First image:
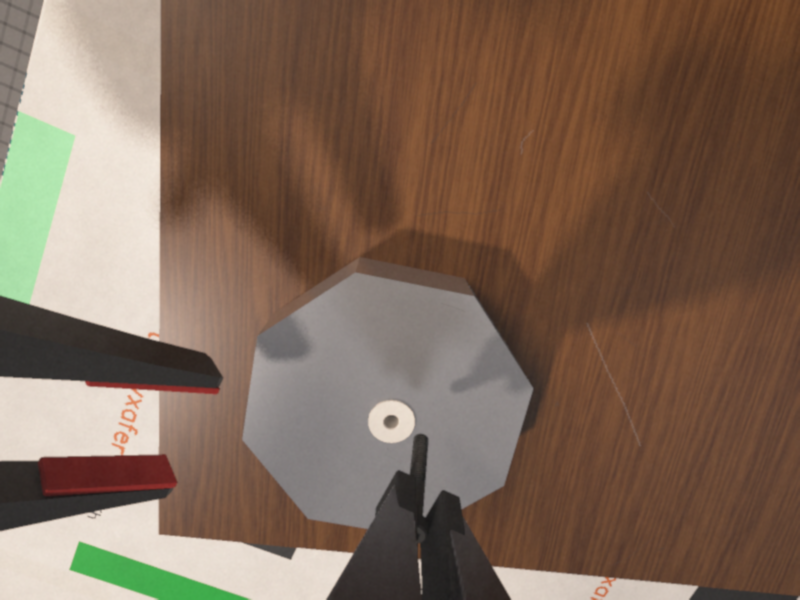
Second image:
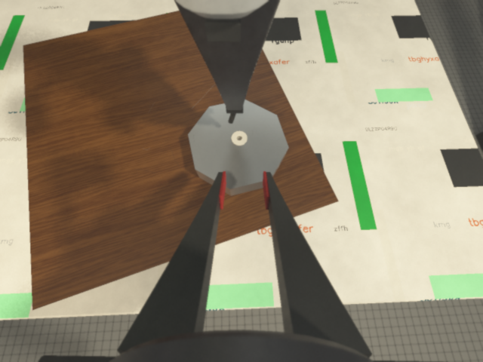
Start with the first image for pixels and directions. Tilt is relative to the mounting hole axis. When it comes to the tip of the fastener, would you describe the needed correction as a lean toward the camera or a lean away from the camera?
Away

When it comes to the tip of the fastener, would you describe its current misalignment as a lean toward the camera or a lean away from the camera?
Toward

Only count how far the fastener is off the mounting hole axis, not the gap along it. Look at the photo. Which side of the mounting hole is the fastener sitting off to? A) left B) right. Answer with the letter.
B

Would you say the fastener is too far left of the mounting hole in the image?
No

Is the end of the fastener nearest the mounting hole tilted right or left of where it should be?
right

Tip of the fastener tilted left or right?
Right

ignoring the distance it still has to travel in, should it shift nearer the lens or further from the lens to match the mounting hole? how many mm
further from the lens, 4.2 mm

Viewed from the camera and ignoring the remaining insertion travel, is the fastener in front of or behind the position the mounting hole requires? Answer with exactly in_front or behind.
in_front

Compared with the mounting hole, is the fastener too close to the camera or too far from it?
Too close
